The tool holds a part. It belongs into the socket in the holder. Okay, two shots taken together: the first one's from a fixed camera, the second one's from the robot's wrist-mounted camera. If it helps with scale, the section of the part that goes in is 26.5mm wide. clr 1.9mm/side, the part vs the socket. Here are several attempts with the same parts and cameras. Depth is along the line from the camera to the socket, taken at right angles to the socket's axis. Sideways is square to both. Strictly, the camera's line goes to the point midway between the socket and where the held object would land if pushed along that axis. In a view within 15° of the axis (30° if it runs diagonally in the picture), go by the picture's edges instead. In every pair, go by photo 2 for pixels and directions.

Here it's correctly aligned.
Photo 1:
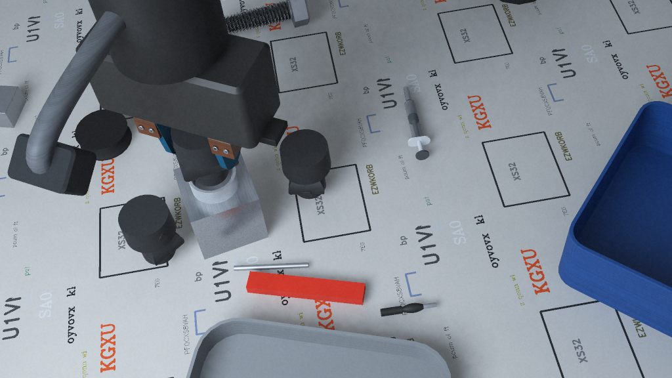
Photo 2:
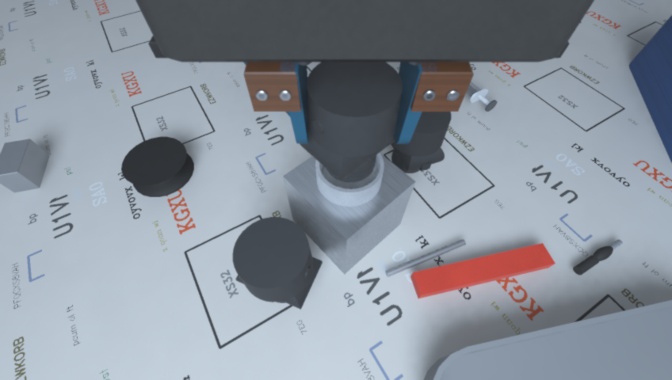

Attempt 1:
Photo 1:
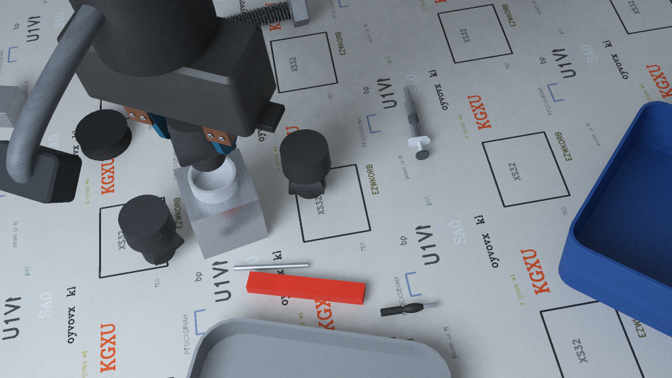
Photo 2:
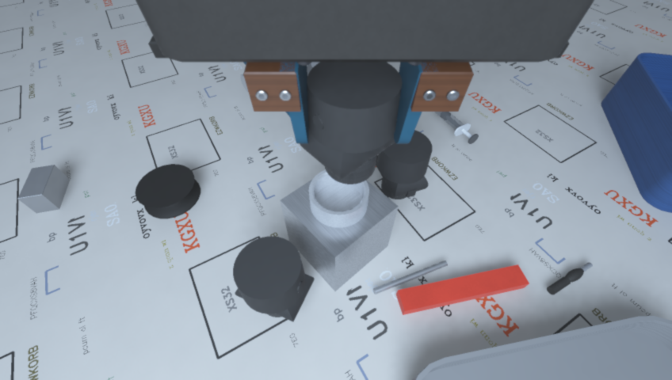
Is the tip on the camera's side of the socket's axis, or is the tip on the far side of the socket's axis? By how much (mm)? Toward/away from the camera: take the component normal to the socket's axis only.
5.1 mm to the camera's side
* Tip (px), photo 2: [349, 165]

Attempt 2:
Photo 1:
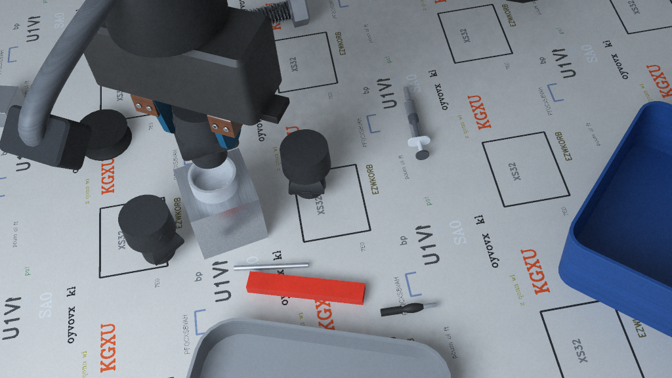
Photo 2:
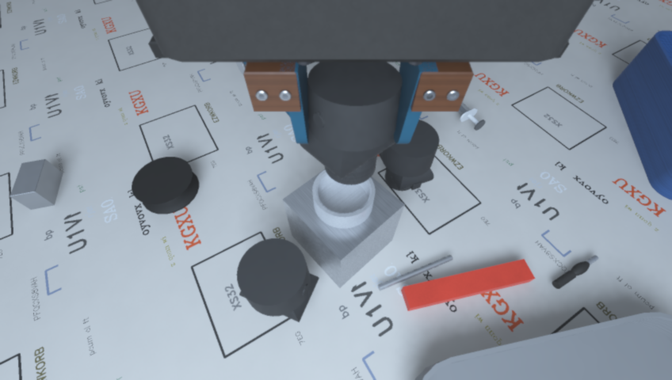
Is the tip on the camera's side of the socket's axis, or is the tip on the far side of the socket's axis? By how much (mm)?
0.3 mm to the far side
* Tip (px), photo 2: [349, 166]

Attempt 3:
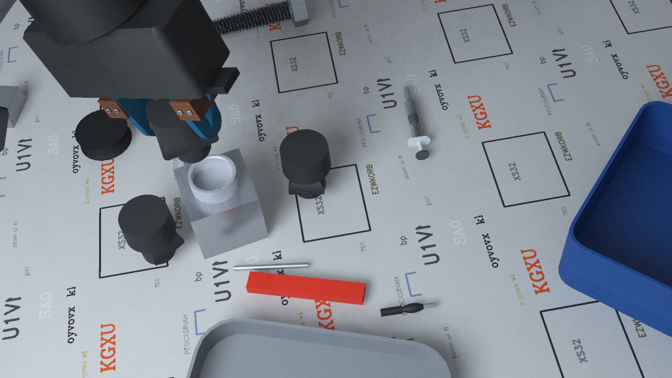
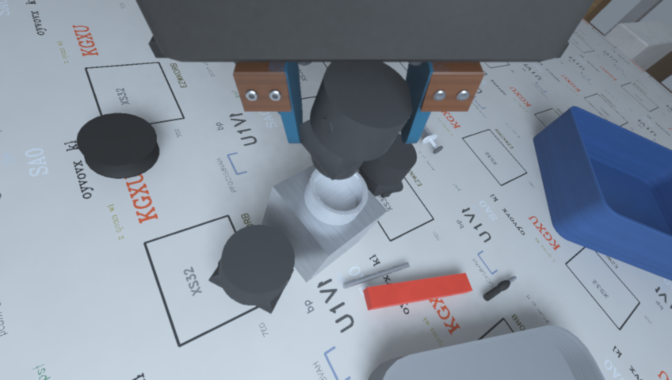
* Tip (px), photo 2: [335, 159]

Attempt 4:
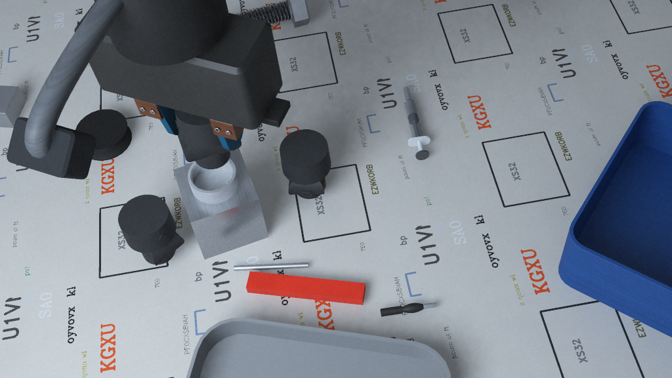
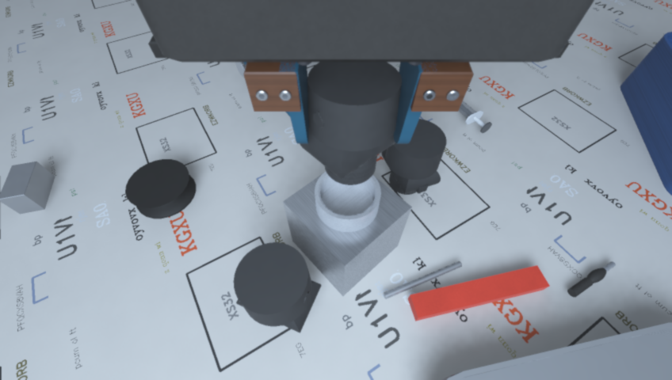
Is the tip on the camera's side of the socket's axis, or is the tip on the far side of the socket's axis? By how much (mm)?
5.7 mm to the far side
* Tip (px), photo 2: [349, 167]
